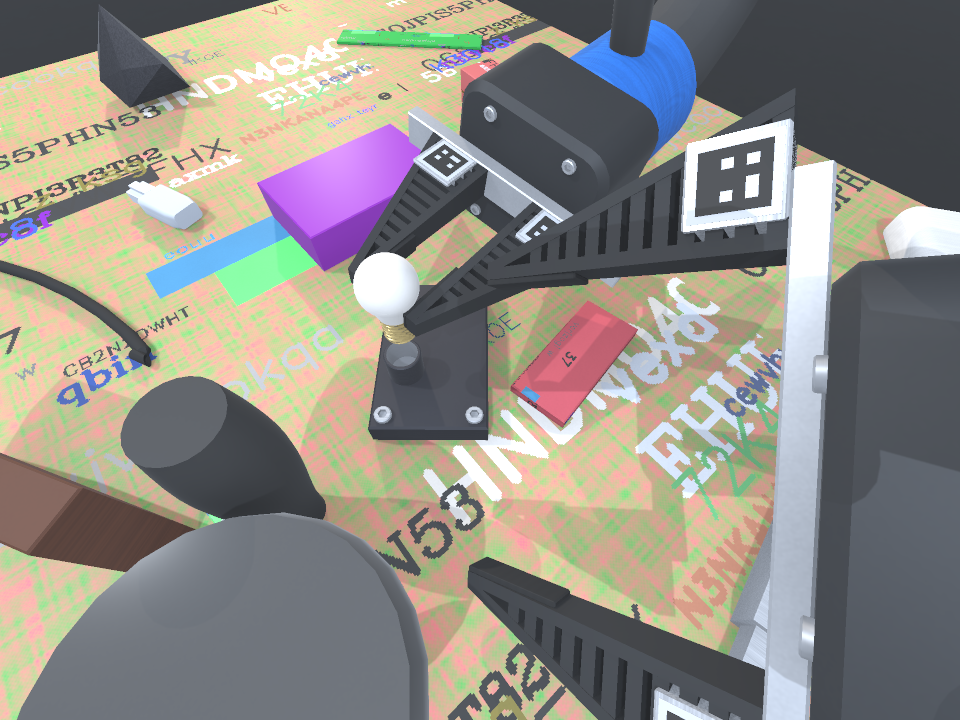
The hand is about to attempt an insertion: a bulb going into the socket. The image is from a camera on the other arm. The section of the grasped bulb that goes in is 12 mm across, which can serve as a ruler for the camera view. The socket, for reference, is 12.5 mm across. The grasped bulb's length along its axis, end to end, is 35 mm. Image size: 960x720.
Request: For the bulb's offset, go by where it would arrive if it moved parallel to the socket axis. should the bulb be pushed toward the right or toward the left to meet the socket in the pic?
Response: toward the left
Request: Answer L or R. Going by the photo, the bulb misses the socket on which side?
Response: R
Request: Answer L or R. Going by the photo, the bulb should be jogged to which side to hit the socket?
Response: L
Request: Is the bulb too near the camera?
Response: Yes
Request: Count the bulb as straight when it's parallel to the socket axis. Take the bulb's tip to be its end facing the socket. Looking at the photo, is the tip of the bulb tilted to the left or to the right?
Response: To the right.
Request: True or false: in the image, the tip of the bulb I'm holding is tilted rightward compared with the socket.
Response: True
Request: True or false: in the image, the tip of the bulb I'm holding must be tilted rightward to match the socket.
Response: False
